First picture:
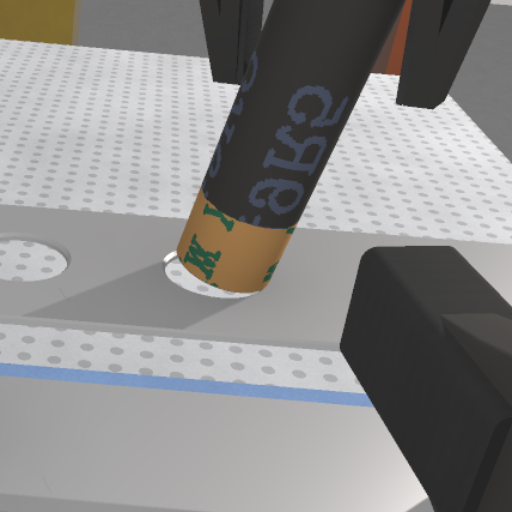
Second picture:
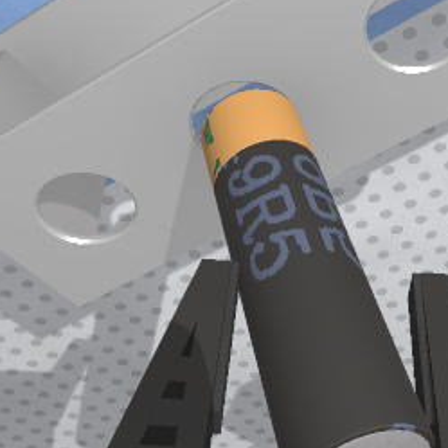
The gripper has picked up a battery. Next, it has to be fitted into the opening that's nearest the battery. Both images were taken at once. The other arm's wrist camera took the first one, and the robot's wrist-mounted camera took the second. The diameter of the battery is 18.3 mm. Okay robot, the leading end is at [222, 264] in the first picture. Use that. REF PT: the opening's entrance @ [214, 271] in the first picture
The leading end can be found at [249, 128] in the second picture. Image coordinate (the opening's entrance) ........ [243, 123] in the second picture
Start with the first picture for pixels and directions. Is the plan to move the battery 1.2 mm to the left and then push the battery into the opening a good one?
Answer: Not yet. Swing the battery's tail end 11° to the left and 3° away from the viewer, pivoting on its leading end. Then make that move, and slide it straight in.
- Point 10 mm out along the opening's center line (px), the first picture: [223, 223]
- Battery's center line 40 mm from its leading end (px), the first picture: [310, 63]
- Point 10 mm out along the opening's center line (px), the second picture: [243, 161]
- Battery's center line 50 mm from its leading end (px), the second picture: [328, 364]
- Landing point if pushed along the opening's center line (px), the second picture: [249, 122]
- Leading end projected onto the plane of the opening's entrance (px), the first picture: [220, 272]
